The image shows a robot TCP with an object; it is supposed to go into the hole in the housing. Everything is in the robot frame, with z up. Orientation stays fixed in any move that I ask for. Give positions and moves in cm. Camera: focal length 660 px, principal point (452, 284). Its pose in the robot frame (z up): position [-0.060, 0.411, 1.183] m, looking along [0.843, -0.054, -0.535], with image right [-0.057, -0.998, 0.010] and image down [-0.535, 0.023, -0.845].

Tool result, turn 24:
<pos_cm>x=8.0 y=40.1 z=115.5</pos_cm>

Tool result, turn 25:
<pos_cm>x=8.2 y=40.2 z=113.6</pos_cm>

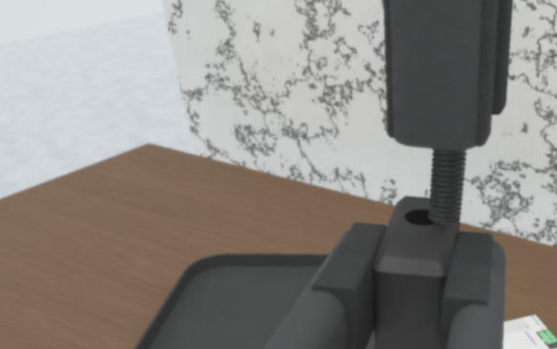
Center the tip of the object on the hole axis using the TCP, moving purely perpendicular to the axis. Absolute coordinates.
x=8.3 y=40.7 z=113.6
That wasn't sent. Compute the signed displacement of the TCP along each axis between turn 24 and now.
x=0.2 y=0.1 z=-1.9
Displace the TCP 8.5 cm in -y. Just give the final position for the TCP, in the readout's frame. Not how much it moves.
x=8.2 y=31.7 z=113.6
